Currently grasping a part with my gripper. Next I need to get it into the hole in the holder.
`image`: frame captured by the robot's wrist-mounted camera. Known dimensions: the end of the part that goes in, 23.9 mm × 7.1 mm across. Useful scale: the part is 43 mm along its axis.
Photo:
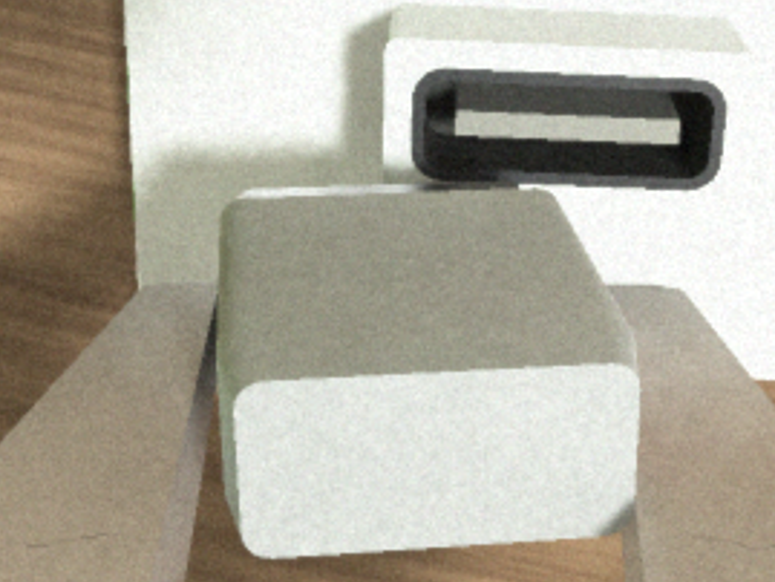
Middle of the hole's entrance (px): (568, 130)
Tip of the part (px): (381, 224)
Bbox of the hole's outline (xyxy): [423, 81, 712, 177]
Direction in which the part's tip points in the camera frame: [-0.15, -0.41, 0.90]
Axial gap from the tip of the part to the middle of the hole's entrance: 4.8 mm
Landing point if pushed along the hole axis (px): (384, 205)
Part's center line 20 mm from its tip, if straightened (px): (367, 318)

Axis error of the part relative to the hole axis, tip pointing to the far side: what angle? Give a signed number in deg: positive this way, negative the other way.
0

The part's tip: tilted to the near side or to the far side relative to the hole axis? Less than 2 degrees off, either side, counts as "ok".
ok

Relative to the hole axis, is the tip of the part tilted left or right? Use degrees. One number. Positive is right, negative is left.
-8

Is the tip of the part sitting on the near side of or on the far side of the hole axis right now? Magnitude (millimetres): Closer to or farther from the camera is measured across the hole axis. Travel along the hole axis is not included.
6.6 mm to the far side

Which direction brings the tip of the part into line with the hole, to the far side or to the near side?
Near side

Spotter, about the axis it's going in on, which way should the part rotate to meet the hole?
Clockwise

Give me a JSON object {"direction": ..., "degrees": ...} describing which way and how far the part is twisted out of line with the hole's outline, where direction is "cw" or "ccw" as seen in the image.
{"direction": "ccw", "degrees": 2}
